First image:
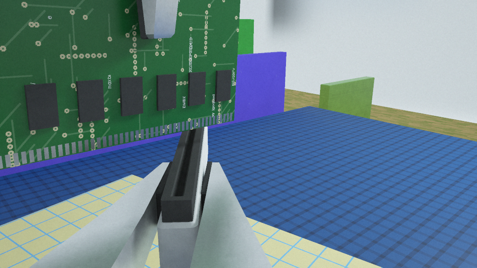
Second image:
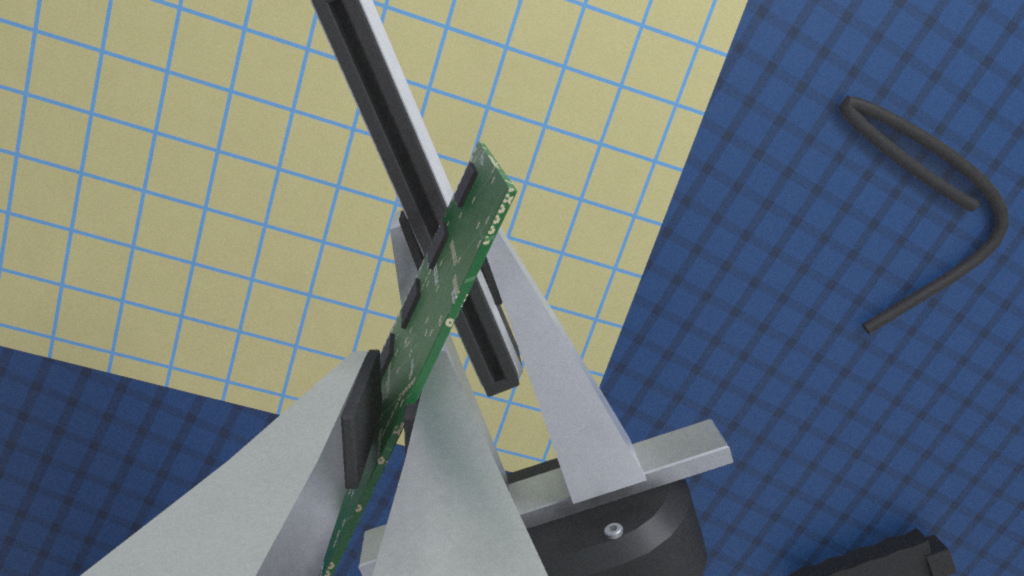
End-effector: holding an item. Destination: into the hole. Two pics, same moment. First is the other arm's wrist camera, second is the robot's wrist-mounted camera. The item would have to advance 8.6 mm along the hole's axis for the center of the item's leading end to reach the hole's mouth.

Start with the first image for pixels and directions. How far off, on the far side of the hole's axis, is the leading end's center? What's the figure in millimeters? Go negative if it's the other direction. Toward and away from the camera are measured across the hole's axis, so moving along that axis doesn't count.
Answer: -20.4
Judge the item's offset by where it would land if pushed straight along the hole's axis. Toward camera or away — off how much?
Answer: 20.4 mm toward the camera.
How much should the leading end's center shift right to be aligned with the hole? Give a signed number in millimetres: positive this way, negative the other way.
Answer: 20.3
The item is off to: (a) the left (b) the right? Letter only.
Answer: a
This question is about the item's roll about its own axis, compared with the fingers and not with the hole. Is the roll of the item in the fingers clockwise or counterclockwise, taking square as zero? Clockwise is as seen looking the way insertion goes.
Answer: Clockwise
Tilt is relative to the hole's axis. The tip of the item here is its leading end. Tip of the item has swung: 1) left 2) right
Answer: 1
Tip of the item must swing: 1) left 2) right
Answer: 2
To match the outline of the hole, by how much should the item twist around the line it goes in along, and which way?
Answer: Anticlockwise, 47°.
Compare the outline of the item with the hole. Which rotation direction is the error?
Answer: Clockwise
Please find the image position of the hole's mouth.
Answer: (189, 142)
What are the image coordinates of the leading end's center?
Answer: (134, 141)
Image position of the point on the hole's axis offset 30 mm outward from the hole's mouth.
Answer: (186, 70)
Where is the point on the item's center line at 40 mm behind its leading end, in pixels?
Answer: (131, 21)
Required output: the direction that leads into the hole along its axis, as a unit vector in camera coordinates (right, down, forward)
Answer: [0.00, 0.96, 0.29]
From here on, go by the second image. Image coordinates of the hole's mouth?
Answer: (423, 206)
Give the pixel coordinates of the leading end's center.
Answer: (394, 329)
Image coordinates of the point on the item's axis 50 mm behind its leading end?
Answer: (388, 425)
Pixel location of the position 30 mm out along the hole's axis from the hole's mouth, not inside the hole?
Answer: (418, 238)
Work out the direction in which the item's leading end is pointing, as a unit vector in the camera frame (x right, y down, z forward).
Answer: [-0.12, -0.29, 0.95]
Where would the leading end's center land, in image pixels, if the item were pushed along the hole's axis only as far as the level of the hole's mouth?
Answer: (397, 317)
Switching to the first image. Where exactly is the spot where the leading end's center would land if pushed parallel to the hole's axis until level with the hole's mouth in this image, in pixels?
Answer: (136, 163)
